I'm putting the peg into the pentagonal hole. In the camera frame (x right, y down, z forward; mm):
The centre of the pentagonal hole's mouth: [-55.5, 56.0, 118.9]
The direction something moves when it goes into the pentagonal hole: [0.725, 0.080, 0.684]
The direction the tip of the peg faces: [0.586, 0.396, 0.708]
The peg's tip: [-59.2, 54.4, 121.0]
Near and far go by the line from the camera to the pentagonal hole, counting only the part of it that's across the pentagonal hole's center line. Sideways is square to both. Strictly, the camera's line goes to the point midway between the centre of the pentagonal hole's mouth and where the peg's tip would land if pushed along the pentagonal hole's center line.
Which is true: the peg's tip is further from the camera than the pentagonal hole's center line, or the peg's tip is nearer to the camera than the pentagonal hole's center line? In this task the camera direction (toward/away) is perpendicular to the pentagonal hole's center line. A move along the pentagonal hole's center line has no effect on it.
Further
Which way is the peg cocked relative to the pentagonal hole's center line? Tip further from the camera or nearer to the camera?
Further
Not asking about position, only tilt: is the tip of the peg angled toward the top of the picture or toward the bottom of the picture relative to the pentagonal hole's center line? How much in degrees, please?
14.8 deg down
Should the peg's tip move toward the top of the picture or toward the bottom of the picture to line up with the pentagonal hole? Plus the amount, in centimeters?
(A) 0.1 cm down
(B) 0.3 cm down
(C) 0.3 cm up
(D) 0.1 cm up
B
